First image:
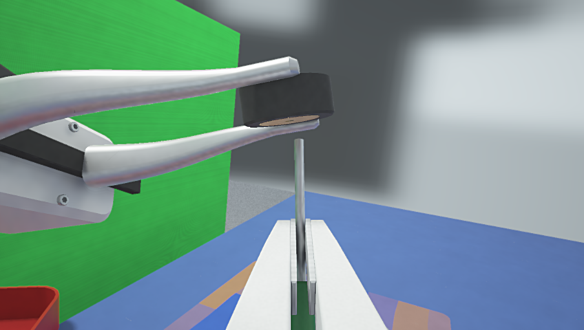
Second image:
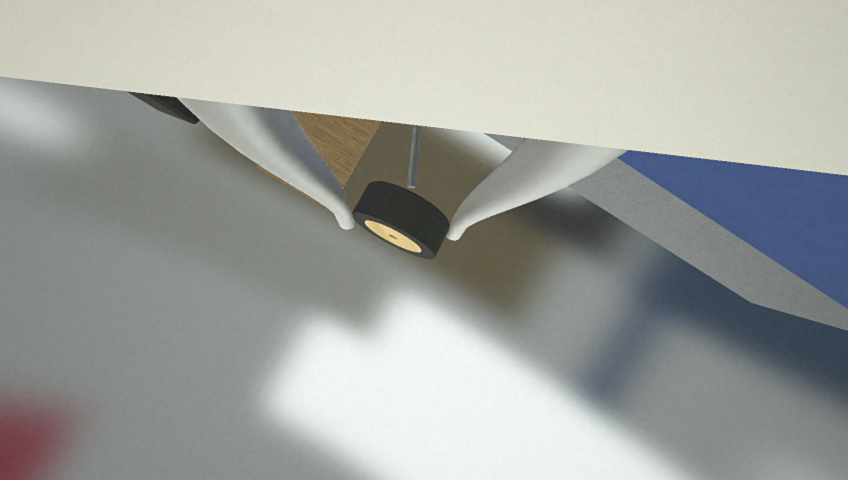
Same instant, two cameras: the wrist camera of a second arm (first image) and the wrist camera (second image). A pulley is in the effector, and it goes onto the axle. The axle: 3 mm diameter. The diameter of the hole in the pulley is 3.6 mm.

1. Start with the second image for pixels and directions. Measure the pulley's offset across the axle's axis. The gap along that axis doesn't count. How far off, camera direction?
3.2 mm too close to the camera.
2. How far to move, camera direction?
3.2 mm away from the camera.
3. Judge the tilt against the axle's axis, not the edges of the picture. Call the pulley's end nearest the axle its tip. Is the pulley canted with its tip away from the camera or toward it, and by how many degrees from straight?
Tip away from the camera, 3°
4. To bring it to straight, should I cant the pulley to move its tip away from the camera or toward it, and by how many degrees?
Tip toward the camera, 3°
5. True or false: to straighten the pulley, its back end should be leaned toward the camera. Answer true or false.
false
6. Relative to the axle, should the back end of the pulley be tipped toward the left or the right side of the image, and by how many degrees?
Toward the right side, 21 degrees
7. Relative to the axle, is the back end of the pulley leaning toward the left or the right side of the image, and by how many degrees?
Toward the left side, 21 degrees
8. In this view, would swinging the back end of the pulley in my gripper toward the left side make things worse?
Yes
